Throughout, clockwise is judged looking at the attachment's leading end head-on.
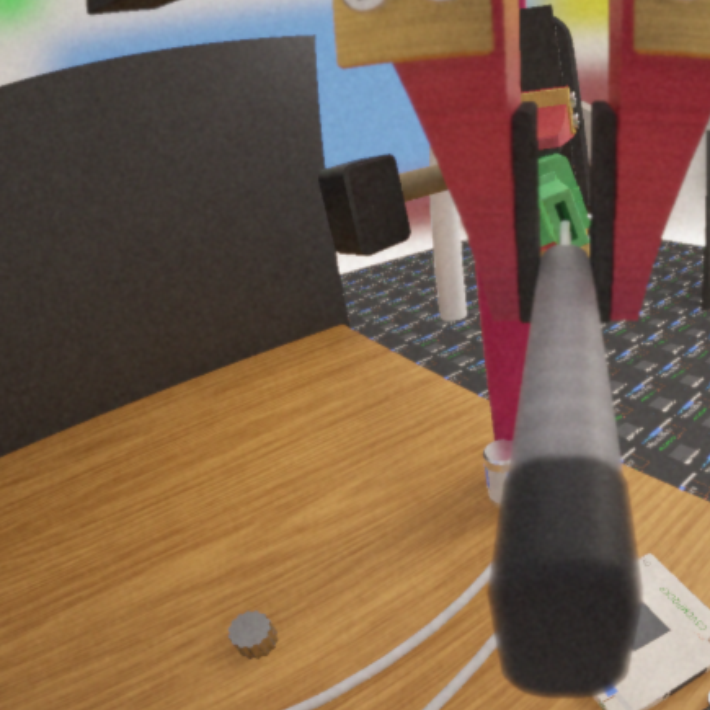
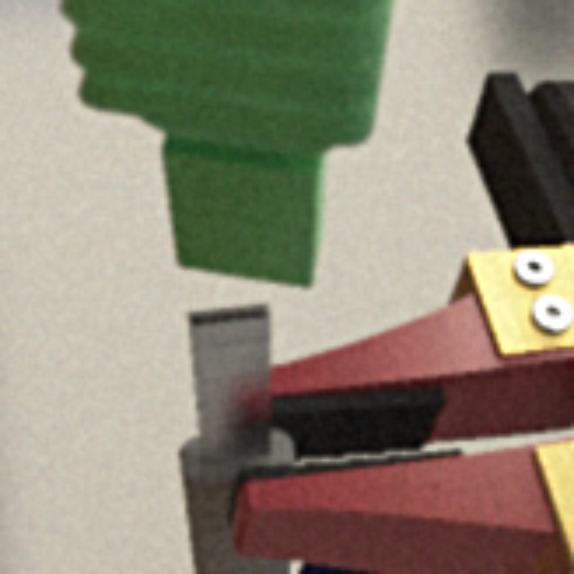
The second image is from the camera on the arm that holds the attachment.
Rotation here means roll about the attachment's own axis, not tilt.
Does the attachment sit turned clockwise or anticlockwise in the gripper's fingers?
anticlockwise
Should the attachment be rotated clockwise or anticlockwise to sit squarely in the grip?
clockwise
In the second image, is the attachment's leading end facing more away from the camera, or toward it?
away
